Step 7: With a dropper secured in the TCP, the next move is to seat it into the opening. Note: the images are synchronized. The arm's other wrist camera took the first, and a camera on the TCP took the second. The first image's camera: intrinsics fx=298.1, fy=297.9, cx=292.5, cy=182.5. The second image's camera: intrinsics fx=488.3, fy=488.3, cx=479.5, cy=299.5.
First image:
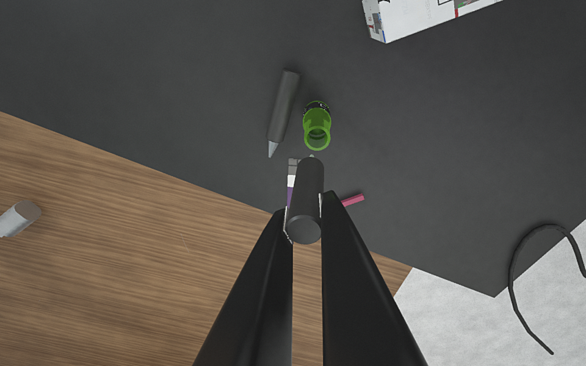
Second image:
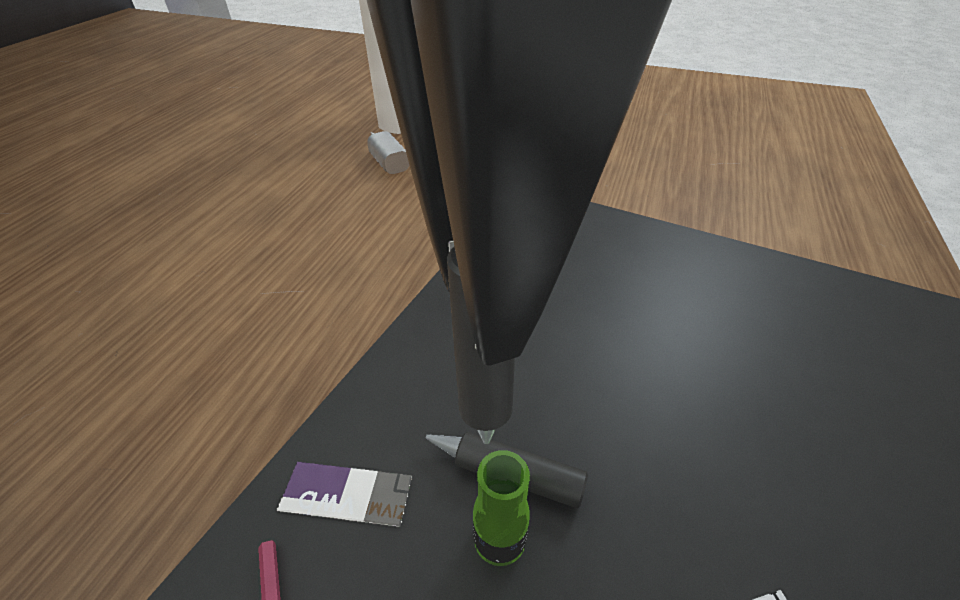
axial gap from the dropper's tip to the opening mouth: 1.6 cm
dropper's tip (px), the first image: [311, 155]
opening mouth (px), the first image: [317, 138]
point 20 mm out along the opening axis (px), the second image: [505, 445]
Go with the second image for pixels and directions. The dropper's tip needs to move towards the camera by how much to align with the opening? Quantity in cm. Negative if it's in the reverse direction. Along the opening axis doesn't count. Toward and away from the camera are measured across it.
0.4
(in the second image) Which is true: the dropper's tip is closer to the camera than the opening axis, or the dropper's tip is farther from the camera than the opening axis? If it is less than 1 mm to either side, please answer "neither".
farther
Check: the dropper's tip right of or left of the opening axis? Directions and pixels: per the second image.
left
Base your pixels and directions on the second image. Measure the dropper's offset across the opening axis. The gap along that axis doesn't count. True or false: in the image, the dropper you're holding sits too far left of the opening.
True
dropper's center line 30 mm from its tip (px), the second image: [485, 386]
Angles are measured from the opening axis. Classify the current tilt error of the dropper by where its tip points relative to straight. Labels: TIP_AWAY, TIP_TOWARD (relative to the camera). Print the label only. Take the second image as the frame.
TIP_TOWARD
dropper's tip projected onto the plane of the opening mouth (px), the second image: [486, 463]
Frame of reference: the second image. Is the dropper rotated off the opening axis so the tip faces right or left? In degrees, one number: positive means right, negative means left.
0.8
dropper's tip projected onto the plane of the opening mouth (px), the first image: [311, 146]
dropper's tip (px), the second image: [486, 441]
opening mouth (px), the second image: [503, 474]
